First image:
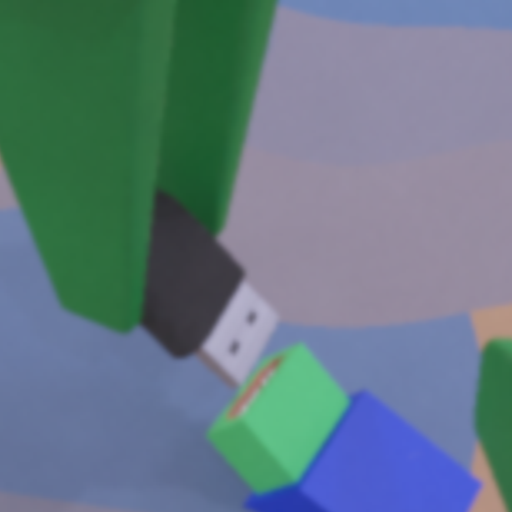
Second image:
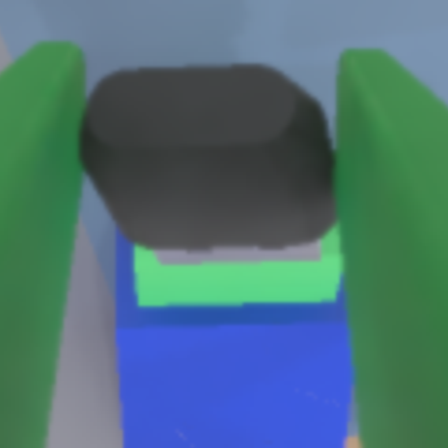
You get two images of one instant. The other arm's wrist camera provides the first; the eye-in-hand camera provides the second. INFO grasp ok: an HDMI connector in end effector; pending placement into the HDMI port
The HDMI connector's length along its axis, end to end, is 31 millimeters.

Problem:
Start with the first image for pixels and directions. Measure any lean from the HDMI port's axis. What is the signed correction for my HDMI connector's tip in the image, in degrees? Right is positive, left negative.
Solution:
-4°
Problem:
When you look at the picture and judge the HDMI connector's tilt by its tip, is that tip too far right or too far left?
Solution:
The tip is too far right.
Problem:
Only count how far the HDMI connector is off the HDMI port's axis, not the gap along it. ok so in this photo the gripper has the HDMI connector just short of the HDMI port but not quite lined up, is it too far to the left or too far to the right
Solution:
too far to the right
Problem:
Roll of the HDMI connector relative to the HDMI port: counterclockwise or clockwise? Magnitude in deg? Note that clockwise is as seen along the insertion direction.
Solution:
Clockwise, 2°
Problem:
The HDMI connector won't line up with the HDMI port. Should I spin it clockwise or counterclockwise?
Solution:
Spin it 2° counterclockwise.
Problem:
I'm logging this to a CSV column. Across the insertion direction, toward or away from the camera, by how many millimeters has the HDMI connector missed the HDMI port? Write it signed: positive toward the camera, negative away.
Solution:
4
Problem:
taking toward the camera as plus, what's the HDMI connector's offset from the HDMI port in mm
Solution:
+4 mm
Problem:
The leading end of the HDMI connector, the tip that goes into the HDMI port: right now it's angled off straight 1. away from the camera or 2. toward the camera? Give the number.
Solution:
1
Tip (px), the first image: (252, 355)
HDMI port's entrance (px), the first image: (253, 388)
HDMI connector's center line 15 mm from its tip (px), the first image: (184, 287)
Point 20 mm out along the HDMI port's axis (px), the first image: (170, 290)
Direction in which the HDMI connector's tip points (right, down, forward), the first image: [0.67, 0.66, 0.34]
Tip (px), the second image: (241, 238)
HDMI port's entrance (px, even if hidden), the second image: (238, 209)
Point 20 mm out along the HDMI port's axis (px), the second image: (243, 116)
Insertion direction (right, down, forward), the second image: [-0.06, 0.44, 0.90]
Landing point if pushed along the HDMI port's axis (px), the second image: (240, 258)
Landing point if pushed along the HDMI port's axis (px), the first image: (273, 379)
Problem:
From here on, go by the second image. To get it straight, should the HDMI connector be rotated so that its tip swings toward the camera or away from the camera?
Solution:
Toward the camera
